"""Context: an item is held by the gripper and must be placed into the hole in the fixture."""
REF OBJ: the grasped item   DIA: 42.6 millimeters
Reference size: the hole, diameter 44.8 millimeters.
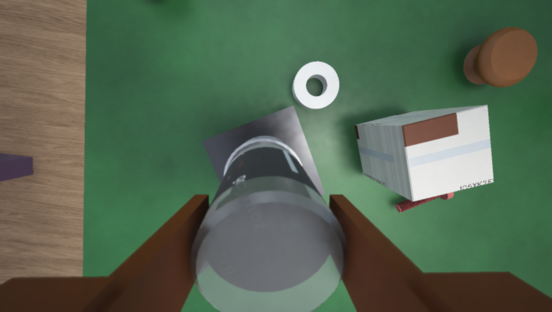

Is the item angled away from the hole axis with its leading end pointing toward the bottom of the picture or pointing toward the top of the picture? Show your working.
Leading end at [265, 181]
50 mm back along its center line: [269, 239]
If it were straight, that would be at [261, 224]
The difference has a component of 15.6 px toward the bottom of the picture
At about 2.96 px/mm, that's 15.6 / 2.96 = 5.3 mm
Its back end leans asin(5.3 / 50) = 6° that way, so its leading end points toward the top of the picture
Answer: Up
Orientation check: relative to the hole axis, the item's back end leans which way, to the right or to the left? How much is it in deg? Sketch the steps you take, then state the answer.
Leading end at [265, 181]
50 mm back along its center line: [269, 239]
If it were straight, that would be at [261, 224]
The difference has a component of 7.5 px to the right
At about 3.18 px/mm, that's 7.5 / 3.18 = 2.4 mm
Its back end leans asin(2.4 / 50) = 3° that way, so its leading end points to the left
Answer: 3 deg right
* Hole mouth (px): [264, 178]
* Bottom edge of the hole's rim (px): [264, 214]
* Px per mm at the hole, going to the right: 1.7
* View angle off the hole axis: 15 deg
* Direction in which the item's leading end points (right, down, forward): [-0.08, -0.25, 0.96]
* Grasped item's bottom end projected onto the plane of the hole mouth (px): [265, 176]
